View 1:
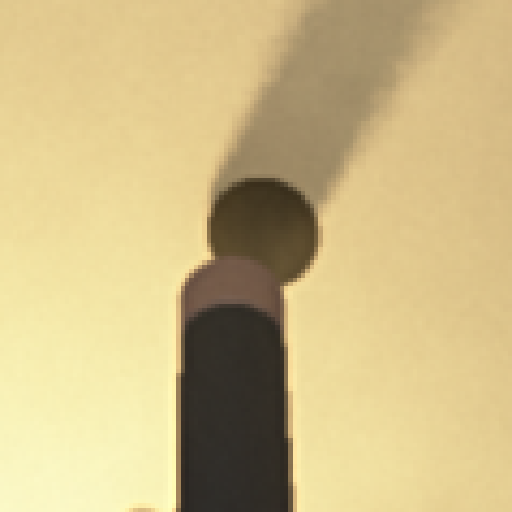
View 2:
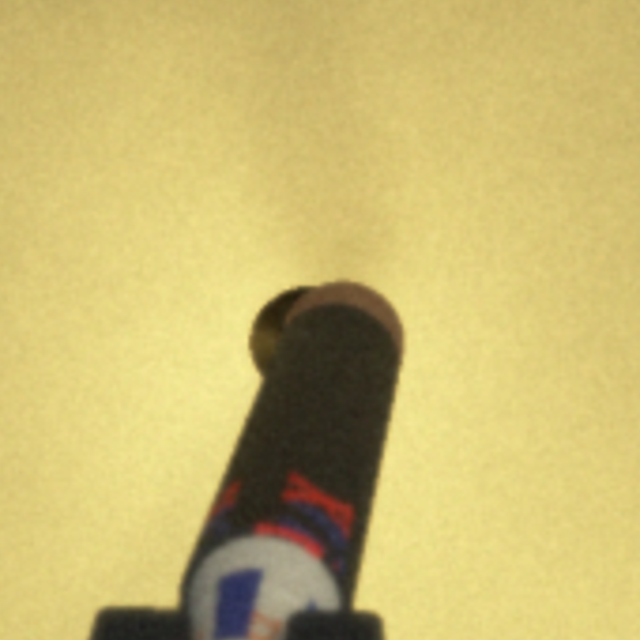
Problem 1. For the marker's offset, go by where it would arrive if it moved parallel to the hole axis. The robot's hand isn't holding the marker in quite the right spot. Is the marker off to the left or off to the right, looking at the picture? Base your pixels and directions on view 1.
It's off to the left.
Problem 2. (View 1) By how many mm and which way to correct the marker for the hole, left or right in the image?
2.7 mm right
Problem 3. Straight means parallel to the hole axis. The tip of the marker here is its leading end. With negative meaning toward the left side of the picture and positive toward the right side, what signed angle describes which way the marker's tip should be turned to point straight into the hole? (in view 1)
+6°
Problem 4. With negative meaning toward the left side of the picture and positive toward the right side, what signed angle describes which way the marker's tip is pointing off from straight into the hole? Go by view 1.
-6°
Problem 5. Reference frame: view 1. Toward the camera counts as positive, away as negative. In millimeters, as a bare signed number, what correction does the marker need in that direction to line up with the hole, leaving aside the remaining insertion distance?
4.8
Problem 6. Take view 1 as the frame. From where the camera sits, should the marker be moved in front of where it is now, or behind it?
in front
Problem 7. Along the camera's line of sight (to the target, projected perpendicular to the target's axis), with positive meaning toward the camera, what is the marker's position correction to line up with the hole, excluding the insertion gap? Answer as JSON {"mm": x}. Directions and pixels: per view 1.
{"mm": 4.8}
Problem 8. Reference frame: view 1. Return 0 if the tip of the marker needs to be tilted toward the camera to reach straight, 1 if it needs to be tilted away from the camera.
1
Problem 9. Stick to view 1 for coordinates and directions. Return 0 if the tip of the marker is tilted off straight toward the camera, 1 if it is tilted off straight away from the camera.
0
